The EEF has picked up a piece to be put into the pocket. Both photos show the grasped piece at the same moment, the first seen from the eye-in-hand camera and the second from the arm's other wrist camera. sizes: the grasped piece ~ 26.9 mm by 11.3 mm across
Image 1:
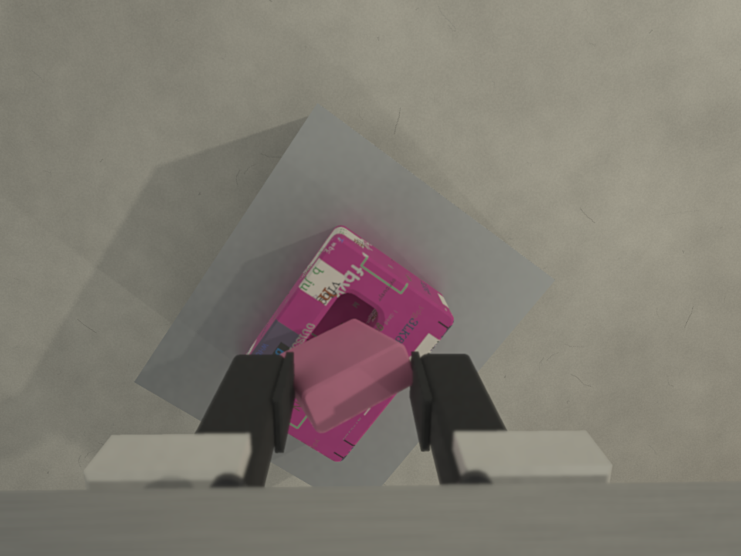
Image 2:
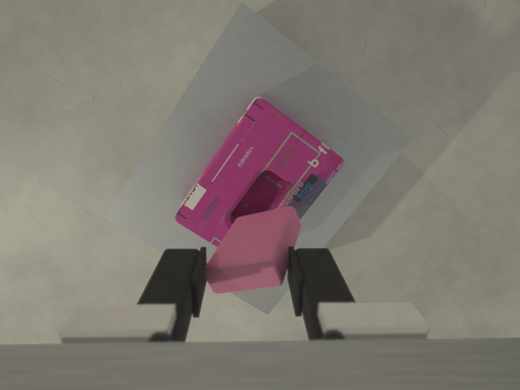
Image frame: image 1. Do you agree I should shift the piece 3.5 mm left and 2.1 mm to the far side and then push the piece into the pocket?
Not yet. That move goes the wrong way. Tilt the piece's rear end 16.4 deg left and 12.9 deg to the far side, pivoting on its leading end. Turn it 33.7 deg counterclockwise, as seen from its rear end. Shift the piece 3.5 mm right and 2.1 mm to the far side. Then guide it straight in.
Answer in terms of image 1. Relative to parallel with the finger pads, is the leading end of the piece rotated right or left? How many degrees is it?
Left, 17.2 deg
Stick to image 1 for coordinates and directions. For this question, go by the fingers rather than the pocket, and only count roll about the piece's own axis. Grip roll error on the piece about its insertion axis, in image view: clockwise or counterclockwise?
counterclockwise
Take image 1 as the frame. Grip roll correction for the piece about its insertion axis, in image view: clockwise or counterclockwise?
clockwise
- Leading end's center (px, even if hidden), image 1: (323, 352)
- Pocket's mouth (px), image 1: (336, 340)
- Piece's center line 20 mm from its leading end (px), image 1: (342, 370)
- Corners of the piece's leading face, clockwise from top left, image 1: (277, 357), (355, 319), (367, 348), (290, 387)
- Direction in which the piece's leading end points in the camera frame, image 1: [-0.33, -0.09, 0.94]
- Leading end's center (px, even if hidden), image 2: (268, 222)
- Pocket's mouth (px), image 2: (259, 204)
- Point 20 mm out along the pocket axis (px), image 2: (261, 220)
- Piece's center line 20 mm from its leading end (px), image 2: (254, 250)
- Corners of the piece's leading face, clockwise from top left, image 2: (237, 218), (292, 206), (300, 227), (245, 237)
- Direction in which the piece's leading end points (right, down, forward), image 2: [0.27, -0.44, 0.86]
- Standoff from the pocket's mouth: 15.8 mm
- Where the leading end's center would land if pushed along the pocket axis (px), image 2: (265, 210)
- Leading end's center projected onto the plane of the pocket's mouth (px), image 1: (326, 332)
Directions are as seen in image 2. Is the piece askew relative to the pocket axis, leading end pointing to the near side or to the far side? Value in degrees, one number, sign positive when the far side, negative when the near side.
-7.4
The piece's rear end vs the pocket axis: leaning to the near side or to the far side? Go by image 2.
Far side
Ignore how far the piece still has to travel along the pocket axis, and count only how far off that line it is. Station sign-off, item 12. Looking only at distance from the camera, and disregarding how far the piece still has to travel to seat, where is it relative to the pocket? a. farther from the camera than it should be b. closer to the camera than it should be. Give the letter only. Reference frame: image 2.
a
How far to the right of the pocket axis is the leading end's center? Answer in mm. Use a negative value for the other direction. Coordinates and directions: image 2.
+2.7
